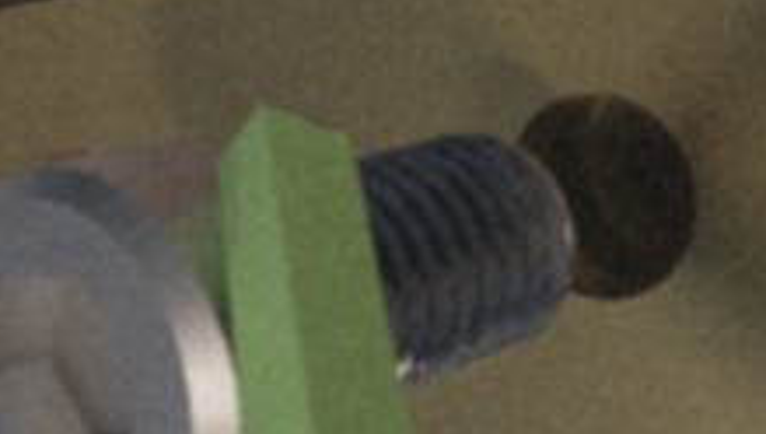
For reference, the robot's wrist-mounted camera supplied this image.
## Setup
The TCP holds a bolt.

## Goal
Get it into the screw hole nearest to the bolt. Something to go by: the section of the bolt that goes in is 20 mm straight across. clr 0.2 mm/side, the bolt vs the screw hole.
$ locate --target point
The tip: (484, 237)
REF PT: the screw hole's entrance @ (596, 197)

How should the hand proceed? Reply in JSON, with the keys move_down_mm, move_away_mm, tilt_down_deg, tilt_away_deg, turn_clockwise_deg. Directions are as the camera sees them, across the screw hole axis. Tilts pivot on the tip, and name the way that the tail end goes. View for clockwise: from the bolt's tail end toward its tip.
{"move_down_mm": -0.1, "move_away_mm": -0.1, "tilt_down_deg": 0, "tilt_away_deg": 0, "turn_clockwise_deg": 0}
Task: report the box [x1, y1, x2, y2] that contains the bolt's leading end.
[402, 137, 573, 334]
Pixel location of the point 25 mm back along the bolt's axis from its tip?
(300, 300)
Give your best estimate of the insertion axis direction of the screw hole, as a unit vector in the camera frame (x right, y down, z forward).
[0.75, -0.23, 0.62]
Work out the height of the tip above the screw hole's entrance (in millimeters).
18.0
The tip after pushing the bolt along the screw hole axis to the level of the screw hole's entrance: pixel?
(596, 198)
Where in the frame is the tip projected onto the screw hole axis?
(485, 236)
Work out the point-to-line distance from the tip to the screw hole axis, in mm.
0.2
